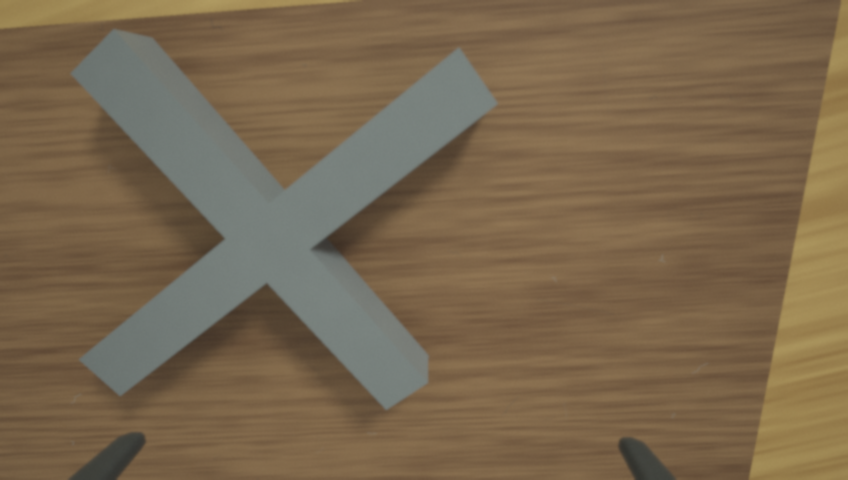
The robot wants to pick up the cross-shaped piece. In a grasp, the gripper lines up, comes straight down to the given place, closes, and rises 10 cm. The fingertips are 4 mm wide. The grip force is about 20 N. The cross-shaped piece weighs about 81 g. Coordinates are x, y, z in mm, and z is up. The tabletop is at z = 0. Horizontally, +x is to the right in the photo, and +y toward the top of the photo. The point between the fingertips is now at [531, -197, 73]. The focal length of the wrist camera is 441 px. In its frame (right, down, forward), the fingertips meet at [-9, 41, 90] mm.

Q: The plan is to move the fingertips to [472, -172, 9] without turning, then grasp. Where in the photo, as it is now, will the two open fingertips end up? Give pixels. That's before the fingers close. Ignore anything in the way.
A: [73, 231] and [367, 233]

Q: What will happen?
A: It's held firmly, and lifts cleanly.

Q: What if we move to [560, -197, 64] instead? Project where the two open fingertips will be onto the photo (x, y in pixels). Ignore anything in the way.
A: [298, 411] and [735, 416]

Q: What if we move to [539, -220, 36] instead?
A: [260, 413] and [583, 416]

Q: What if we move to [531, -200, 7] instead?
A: [263, 307] and [540, 309]
